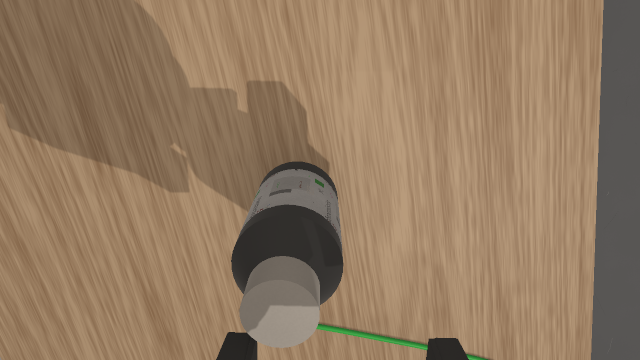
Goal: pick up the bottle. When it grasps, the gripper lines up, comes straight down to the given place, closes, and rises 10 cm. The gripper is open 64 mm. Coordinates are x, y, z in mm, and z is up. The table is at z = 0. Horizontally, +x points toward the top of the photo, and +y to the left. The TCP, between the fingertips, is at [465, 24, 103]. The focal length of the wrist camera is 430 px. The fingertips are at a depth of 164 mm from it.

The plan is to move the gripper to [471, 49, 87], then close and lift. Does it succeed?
No.

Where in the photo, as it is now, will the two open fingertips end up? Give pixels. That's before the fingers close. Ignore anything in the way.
[202, 315] and [357, 319]

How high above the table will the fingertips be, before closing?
87 mm
